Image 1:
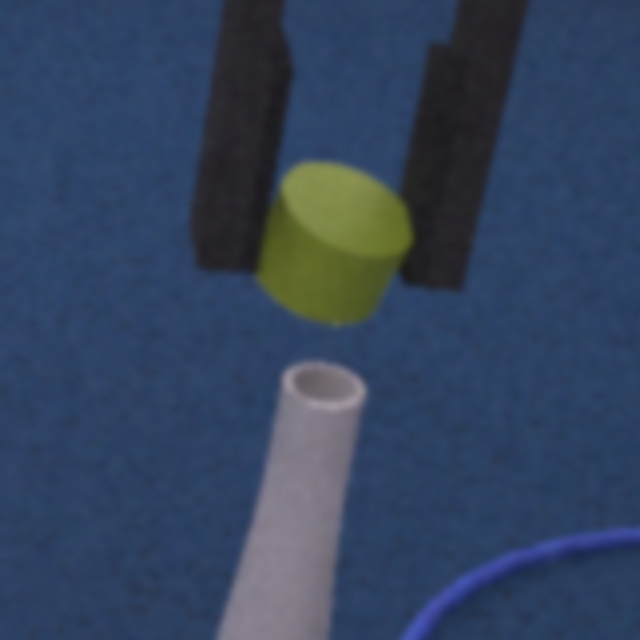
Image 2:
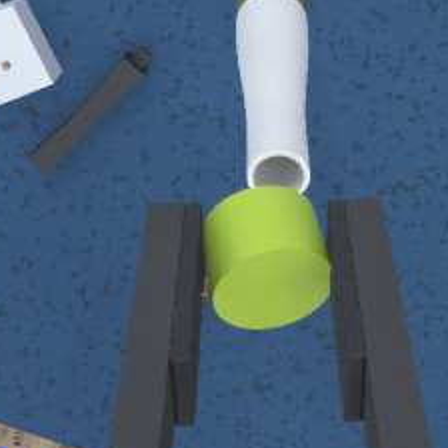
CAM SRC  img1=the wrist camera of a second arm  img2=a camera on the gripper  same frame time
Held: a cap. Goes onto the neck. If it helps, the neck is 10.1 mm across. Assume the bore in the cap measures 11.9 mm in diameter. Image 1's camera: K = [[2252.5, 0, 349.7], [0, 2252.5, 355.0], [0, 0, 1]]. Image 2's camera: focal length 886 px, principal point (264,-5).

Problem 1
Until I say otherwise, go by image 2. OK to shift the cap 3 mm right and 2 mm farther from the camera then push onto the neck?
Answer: No. Tilt the cap's rear end 10.6° left and 10.2° closer to the camera, pivoting on its leading end. Then make that move, and slide it straight on.
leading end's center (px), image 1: (314,278)
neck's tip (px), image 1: (324,384)
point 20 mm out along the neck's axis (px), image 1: (352,242)
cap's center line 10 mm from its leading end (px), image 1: (345,216)
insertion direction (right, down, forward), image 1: [-0.17, 0.85, 0.50]
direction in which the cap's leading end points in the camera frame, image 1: [-0.37, 0.71, 0.59]
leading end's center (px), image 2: (258,225)
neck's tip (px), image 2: (278,177)
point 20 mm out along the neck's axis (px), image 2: (282,266)
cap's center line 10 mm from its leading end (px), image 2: (272,282)
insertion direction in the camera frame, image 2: [-0.01, -0.43, 0.90]
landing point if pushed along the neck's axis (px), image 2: (257,167)
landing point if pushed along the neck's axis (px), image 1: (296,374)
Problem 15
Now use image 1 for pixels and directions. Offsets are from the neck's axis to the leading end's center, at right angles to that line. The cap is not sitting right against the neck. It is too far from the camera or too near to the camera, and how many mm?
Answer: Too far from the camera, by 1 mm.
